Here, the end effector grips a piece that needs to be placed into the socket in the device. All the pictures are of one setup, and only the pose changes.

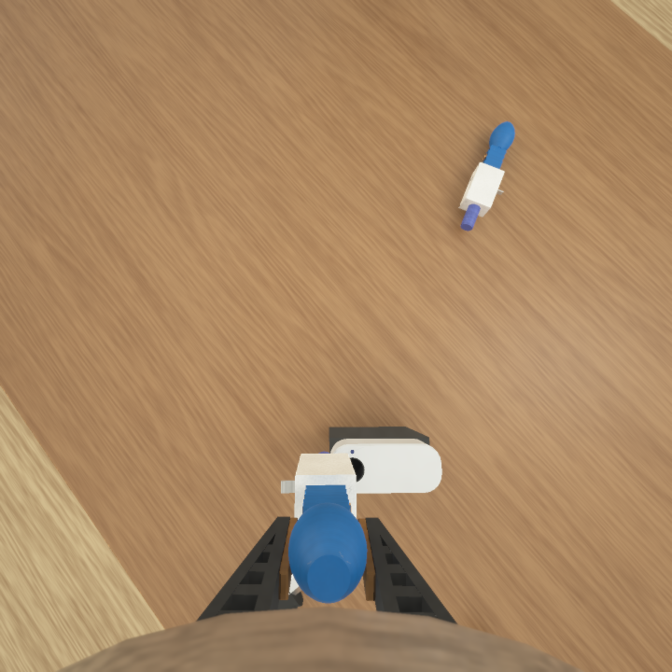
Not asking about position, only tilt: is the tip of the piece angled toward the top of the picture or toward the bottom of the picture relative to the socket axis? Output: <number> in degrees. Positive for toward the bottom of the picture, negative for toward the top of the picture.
-2.1
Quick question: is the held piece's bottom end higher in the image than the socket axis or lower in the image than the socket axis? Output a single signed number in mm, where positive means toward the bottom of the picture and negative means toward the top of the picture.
-5.1
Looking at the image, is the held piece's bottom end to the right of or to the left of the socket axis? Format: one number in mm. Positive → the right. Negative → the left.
-14.3
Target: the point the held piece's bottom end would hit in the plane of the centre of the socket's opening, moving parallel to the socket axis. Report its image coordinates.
(324, 459)
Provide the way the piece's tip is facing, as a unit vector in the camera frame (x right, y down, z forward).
[-0.03, 0.13, 0.99]
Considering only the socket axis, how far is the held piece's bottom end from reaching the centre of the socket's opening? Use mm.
Unclear from nearly end-on: probably 0 to 8 mm. A look from the side would help.

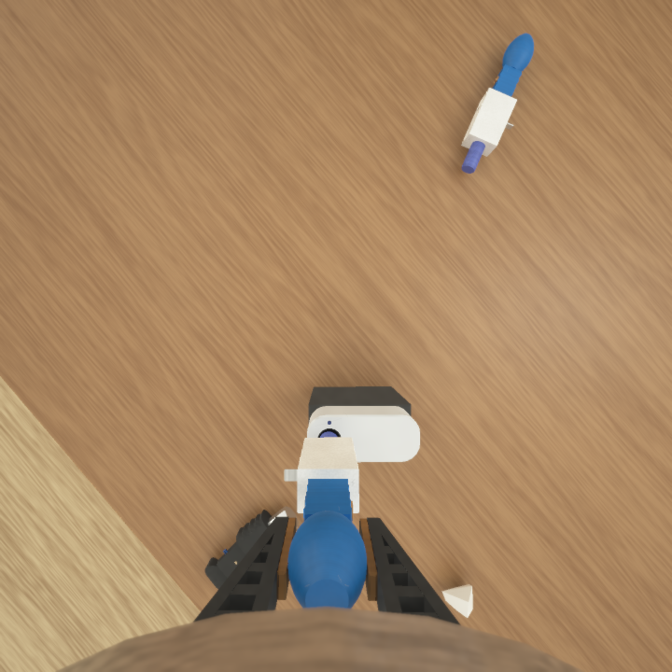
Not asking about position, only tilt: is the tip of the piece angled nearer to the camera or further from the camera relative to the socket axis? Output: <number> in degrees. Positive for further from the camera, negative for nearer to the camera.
0.0
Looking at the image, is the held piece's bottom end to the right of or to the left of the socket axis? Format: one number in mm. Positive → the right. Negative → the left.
-0.4
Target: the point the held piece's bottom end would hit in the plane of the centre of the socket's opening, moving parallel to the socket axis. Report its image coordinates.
(328, 440)
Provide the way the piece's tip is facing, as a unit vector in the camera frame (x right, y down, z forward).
[0.00, -0.01, 1.00]
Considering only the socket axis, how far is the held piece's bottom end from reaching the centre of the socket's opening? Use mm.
0.9 mm

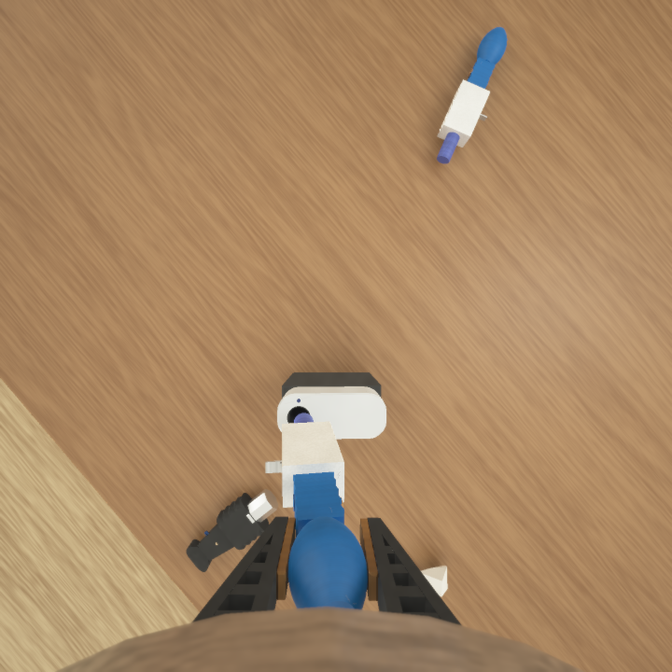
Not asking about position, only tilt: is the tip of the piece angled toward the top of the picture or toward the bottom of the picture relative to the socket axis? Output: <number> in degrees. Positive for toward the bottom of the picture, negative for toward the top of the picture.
-8.0
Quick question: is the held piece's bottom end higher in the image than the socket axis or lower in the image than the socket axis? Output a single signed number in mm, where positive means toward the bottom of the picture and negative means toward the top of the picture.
-0.1
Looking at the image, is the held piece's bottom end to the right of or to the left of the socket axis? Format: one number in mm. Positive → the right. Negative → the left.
+3.1
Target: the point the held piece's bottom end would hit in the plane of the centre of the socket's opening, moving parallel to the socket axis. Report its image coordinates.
(304, 417)
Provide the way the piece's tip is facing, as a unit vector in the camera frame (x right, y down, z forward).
[-0.14, -0.15, 0.98]
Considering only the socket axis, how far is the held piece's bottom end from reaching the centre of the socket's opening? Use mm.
8.7 mm

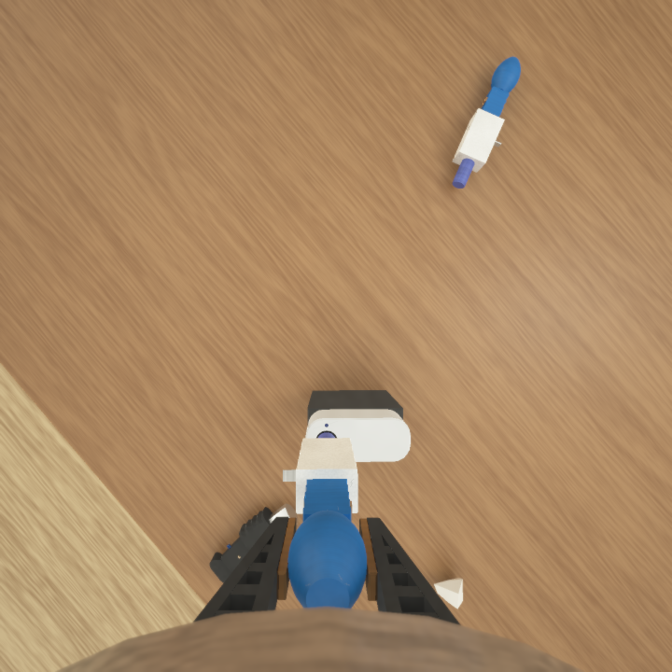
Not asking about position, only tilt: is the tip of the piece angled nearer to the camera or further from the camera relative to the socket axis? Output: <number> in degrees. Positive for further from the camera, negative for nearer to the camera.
+0.3
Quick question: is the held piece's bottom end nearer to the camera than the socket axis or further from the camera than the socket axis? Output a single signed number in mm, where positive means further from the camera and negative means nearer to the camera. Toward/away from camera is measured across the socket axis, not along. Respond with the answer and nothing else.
-4.8
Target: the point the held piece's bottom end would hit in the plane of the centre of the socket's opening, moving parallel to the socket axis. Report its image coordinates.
(326, 432)
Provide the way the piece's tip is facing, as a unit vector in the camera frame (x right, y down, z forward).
[-0.01, 0.00, 1.00]
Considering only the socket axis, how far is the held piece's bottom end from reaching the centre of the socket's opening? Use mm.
14.9 mm
